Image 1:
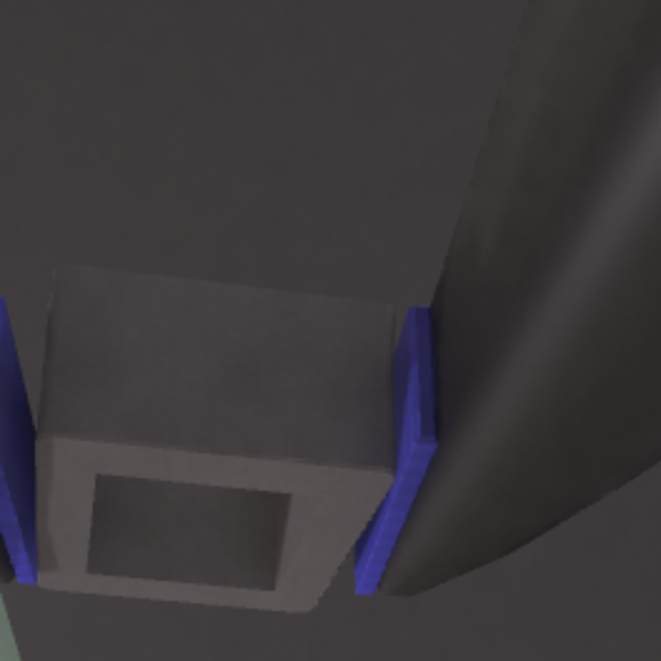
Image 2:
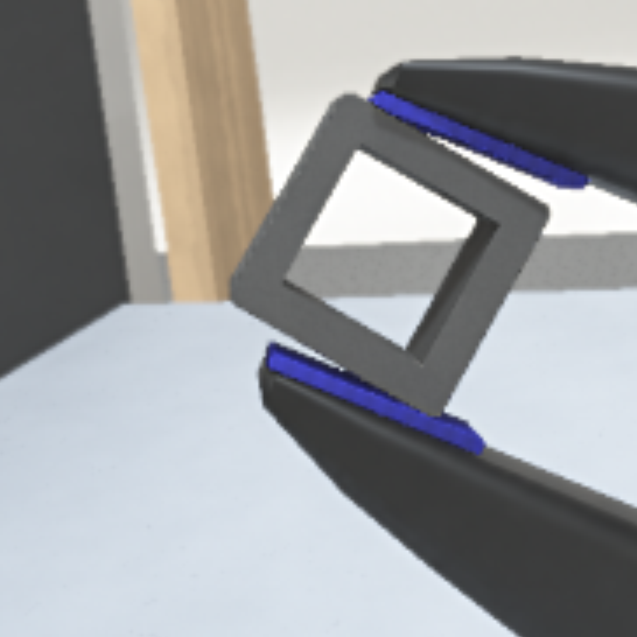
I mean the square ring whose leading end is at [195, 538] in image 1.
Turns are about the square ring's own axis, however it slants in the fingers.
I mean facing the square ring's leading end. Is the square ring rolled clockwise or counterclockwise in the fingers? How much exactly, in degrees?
7° clockwise
